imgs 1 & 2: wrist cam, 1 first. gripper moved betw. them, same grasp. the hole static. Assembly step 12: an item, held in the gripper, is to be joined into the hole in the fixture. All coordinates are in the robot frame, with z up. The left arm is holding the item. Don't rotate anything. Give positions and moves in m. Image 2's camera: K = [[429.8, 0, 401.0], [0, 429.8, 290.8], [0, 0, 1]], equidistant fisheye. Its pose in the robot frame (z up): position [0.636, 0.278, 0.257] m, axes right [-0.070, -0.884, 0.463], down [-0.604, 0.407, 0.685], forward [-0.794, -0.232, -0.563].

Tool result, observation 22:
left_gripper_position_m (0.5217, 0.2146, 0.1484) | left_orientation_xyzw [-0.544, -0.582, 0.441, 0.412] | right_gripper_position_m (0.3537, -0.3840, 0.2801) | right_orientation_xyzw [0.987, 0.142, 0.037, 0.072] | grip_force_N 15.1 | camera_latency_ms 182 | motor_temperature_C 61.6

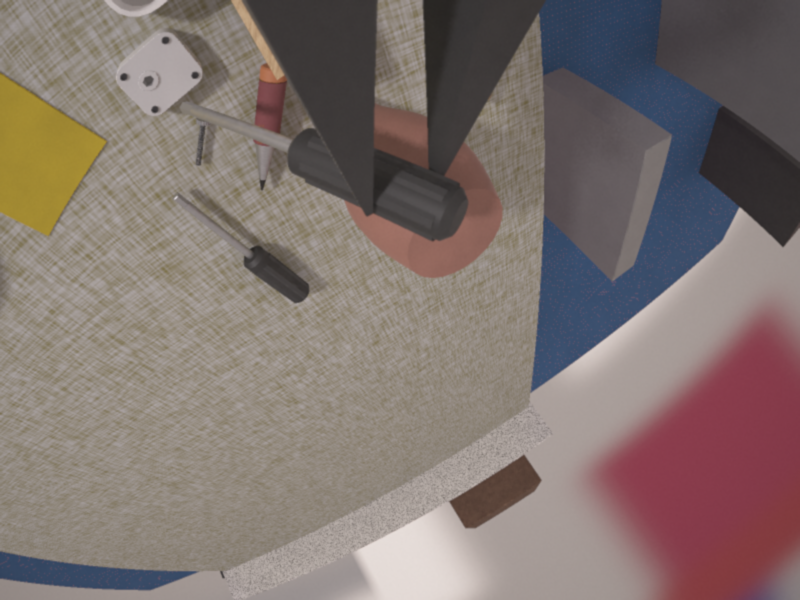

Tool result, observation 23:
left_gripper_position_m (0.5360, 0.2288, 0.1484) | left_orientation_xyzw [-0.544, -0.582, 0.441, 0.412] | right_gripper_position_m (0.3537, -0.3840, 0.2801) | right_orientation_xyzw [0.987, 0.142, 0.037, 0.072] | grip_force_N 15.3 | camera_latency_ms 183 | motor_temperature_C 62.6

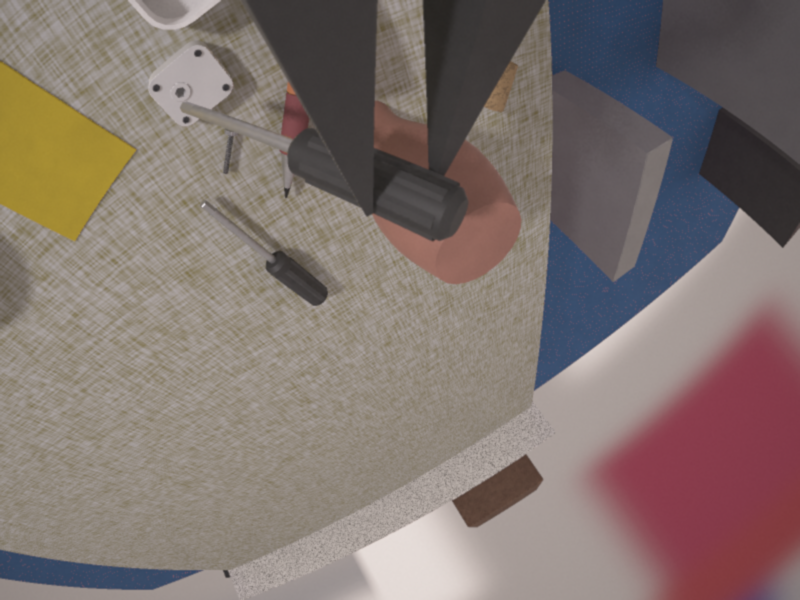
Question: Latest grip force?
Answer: 15.3 N

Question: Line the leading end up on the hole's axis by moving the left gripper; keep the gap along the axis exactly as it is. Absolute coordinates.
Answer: (0.5356, 0.2296, 0.1484)
